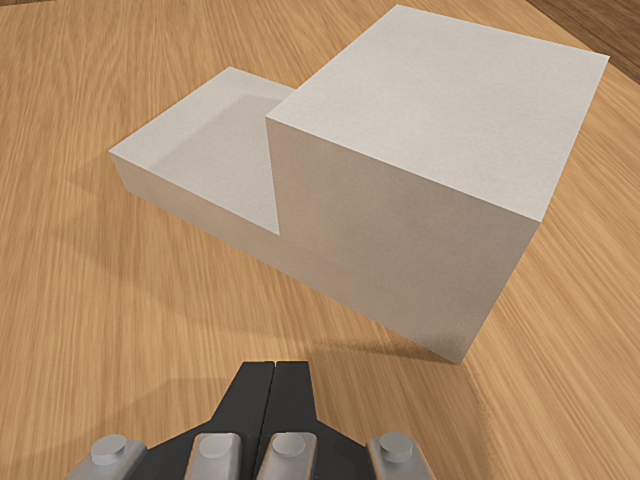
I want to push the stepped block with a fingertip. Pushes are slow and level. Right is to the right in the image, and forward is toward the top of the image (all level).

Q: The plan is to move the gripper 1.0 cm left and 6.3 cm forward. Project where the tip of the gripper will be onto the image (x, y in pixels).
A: (257, 192)

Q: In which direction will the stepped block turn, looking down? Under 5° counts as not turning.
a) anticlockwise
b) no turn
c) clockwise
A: c

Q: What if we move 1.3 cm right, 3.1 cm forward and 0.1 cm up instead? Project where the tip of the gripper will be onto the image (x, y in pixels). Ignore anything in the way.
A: (332, 273)
